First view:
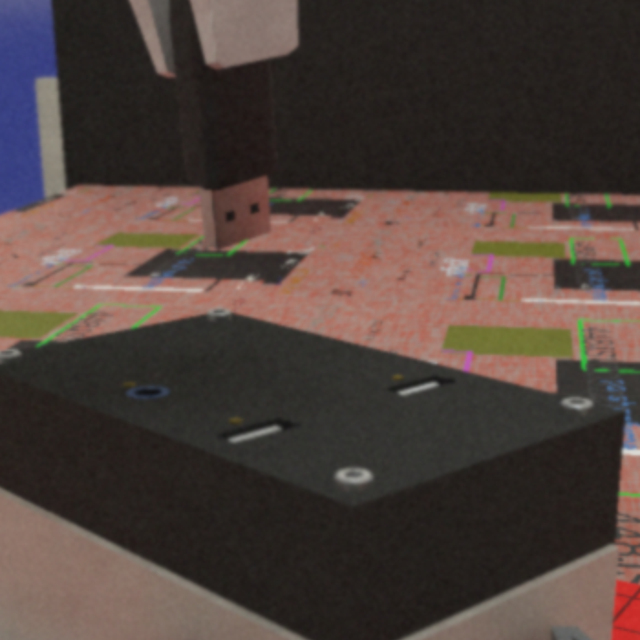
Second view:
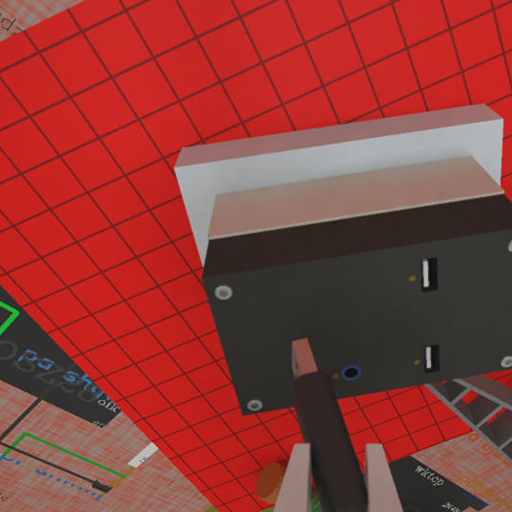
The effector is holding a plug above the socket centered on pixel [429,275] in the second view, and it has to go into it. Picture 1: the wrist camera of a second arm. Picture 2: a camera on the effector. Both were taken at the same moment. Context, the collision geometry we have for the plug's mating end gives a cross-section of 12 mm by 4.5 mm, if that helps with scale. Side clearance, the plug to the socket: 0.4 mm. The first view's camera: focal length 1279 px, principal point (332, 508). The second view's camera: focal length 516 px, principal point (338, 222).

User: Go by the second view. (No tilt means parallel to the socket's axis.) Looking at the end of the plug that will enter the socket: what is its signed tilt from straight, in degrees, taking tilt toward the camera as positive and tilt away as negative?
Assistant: 13°

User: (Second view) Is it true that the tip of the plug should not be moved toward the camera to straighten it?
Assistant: Yes

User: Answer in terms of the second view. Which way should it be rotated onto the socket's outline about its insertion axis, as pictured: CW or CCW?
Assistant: CCW

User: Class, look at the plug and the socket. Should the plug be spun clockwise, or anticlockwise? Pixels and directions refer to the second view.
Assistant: anticlockwise

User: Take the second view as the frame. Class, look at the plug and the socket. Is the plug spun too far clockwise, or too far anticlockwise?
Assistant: clockwise

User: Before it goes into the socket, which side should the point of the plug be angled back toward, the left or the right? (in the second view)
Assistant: It should be angled back toward the right.

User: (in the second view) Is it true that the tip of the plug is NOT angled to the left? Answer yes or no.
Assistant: no

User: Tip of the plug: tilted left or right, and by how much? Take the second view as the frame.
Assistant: Left by 8°

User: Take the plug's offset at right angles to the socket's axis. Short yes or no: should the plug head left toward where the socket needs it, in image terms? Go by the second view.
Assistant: No

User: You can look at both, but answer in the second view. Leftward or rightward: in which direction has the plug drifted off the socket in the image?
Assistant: Leftward

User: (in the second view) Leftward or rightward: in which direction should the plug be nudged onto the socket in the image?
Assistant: Rightward
